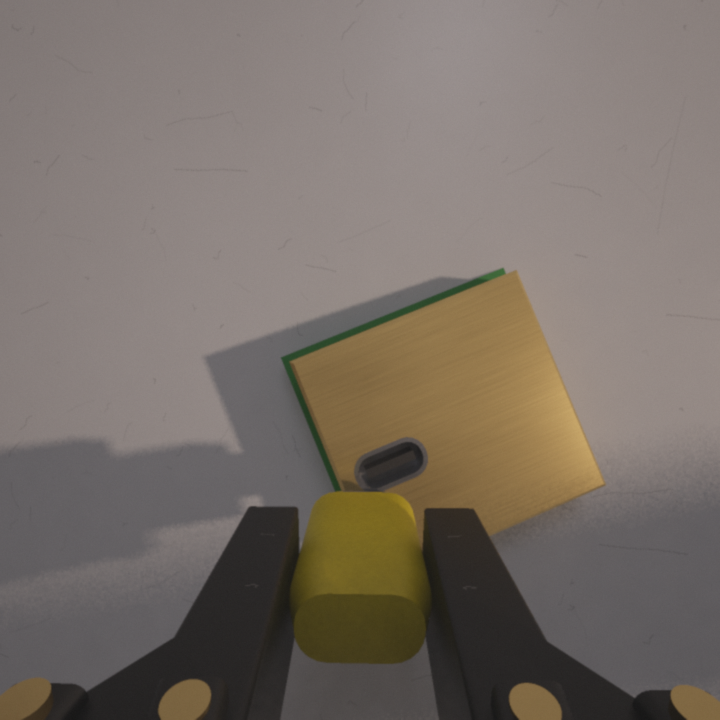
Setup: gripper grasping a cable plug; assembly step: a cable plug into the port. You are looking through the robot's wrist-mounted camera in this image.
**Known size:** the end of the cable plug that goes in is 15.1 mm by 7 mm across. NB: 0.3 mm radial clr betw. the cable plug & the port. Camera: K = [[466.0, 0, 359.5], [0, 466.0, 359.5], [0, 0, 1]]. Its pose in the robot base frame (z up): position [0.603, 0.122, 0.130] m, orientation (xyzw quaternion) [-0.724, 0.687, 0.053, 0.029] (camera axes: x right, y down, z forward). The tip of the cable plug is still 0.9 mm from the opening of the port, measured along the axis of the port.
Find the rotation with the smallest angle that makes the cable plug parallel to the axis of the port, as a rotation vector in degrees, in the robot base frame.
[3, 8, 1]

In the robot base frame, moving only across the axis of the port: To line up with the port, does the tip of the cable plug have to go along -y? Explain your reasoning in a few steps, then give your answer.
Move right ≈ 6.8 mm, along [0.05, -0.99, -0.16]
Move toward the bottom of the picture ≈ -8.9 mm, along [-1.00, -0.06, 0.07]
y: 6.8 × -0.99 + -8.9 × -0.06 = -6.2 mm
Final answer: yes

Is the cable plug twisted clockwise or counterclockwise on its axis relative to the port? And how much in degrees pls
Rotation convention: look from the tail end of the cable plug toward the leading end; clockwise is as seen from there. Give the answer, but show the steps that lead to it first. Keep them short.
Across its leading end, its midline runs from [329, 504] to [395, 505]
Matched to the port, that would run from [332, 516] to [392, 493]
So it's rolled about 23° clockwise
Final answer: clockwise, 23 degrees

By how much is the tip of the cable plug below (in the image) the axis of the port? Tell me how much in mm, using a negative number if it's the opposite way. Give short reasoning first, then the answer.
Leading end at [362, 505], port at [391, 465]
Gap along the axis ≈ 0.9 mm
Pushed straight in, it lands at [362, 504]
Its miss has a component of 38.8 px toward the bottom of the picture
Scale that way ≈ 4.35 px/mm
Offset = 38.8 / 4.35 = 8.9 mm
Final answer: 8.9

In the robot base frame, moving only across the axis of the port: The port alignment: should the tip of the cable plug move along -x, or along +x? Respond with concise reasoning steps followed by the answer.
Move right ≈ 6.8 mm, along [0.05, -0.99, -0.16]
Move toward the bottom of the picture ≈ -8.9 mm, along [-1.00, -0.06, 0.07]
x: 6.8 × 0.05 + -8.9 × -1.0 = 9.2 mm
Final answer: +x

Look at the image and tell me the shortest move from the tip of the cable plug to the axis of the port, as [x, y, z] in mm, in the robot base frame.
[9.2, -6.1, -1.7]

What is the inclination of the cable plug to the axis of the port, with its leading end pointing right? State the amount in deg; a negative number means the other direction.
3

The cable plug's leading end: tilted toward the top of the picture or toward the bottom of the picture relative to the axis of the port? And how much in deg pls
up, 8 degrees

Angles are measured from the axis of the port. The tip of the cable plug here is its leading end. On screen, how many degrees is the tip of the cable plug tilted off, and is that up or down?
8°, up
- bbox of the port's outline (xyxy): [358, 441, 423, 488]
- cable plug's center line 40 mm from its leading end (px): [359, 621]
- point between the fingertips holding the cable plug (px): [360, 558]
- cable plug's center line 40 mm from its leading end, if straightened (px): [375, 581]
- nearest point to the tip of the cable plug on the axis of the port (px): [391, 465]
